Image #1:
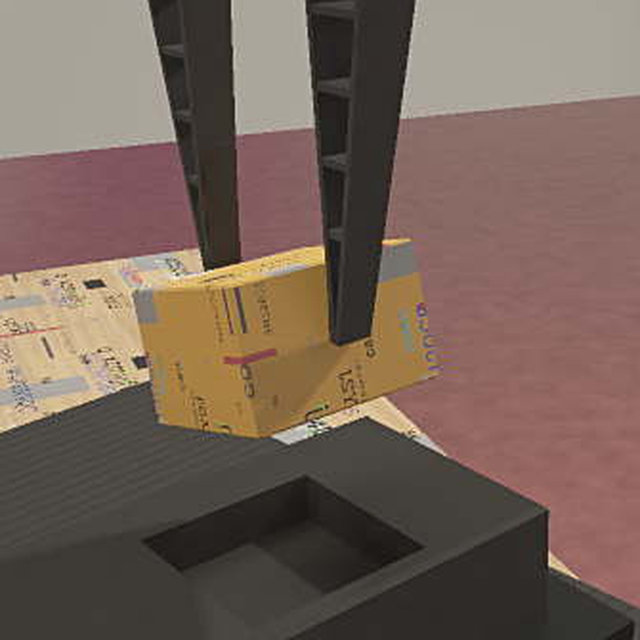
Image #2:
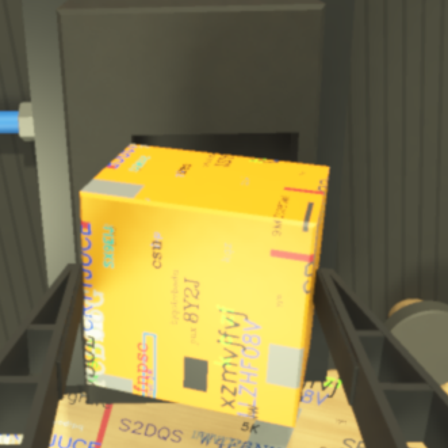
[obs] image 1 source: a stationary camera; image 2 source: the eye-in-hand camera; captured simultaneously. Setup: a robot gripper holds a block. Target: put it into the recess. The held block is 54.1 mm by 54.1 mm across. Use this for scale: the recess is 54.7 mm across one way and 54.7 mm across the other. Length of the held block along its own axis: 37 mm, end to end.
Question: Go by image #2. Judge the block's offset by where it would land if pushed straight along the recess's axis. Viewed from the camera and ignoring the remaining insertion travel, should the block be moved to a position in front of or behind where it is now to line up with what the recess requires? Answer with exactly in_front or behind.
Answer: behind
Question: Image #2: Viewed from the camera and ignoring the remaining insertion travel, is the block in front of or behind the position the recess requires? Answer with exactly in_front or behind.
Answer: in_front
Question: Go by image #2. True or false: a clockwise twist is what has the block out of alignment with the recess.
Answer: True
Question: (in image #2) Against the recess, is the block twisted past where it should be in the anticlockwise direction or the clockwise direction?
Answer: clockwise
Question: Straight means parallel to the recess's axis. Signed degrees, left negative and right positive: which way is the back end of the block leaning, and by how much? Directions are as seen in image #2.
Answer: -16°
